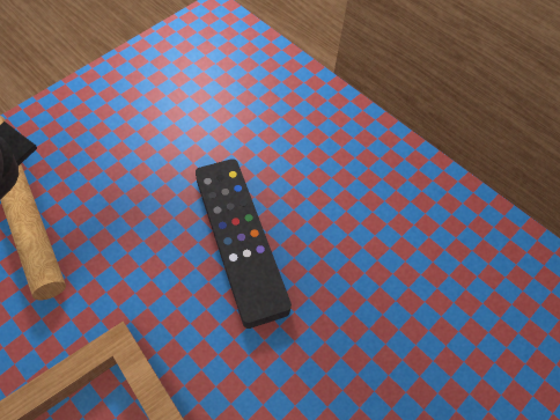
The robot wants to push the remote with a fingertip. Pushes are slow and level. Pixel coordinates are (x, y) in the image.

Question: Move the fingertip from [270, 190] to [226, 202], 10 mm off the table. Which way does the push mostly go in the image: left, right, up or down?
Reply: left

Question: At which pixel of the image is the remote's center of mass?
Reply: [240, 237]

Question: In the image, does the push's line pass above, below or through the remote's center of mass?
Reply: Above it

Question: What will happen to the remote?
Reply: It slides, and turns counterclockwise by about 15° (seen from above).
